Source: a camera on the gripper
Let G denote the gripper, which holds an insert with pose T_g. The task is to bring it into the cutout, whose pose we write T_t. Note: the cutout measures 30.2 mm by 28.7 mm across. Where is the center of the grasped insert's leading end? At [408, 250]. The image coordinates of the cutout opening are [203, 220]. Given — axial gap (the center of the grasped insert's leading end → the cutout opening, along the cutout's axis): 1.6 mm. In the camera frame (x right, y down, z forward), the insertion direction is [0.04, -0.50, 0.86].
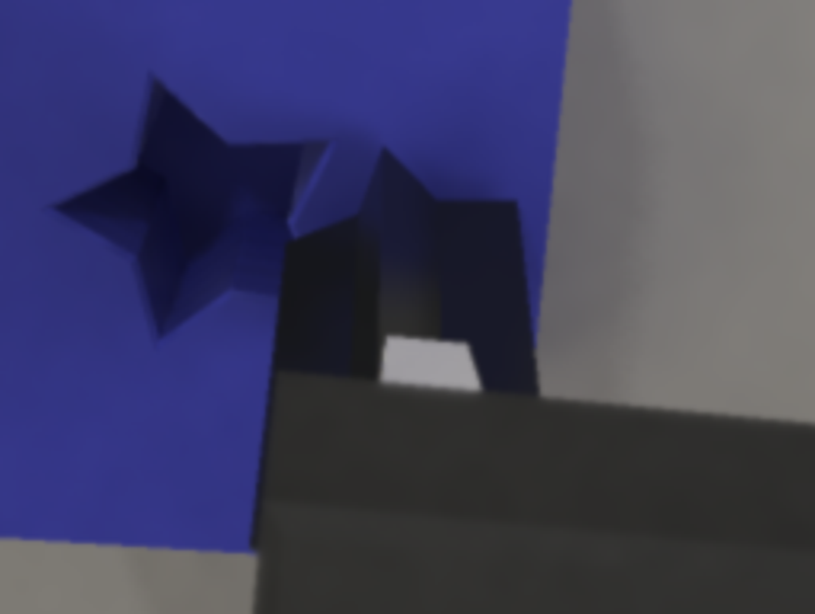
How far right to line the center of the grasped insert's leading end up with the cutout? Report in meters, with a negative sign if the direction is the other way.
-0.0214
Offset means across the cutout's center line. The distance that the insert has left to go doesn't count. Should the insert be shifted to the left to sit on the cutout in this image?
Yes
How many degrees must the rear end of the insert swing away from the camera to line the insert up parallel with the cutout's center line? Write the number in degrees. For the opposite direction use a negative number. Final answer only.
-1.3
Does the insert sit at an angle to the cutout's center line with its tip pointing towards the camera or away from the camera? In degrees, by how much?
1.3 degrees towards
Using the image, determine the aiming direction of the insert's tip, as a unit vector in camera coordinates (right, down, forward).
[0.00, -0.53, 0.85]
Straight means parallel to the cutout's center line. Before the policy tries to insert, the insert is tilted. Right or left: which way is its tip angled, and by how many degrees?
Left, 2.3 degrees
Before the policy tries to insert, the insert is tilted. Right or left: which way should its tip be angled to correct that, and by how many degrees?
Right, 2.3 degrees
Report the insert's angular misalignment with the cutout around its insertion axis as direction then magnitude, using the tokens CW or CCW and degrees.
CW 3.6
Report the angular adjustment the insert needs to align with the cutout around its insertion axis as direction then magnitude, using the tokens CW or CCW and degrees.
CCW 3.6
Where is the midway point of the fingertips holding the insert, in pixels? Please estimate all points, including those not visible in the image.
[405, 487]
